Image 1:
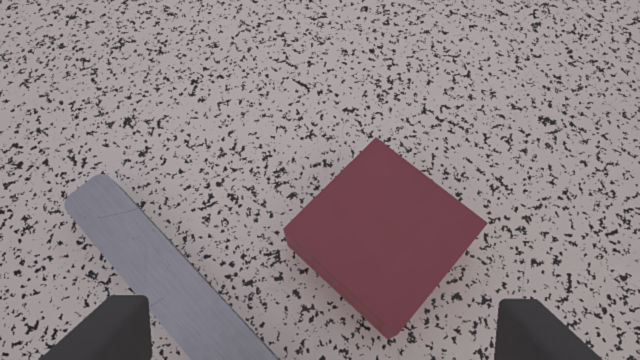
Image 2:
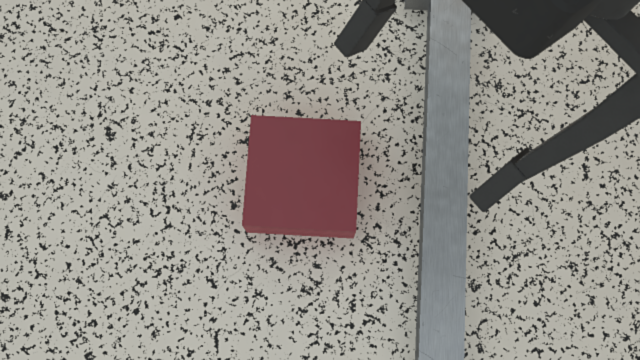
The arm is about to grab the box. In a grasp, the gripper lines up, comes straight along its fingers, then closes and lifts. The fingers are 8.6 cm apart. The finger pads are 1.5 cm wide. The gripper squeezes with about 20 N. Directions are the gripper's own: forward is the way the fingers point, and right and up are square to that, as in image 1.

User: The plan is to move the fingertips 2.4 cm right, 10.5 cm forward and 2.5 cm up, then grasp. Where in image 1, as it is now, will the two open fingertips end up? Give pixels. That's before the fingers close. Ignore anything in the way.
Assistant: (284, 166) and (462, 167)

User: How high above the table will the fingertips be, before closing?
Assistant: 2.0 cm

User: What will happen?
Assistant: It slips out of the fingers as they lift.
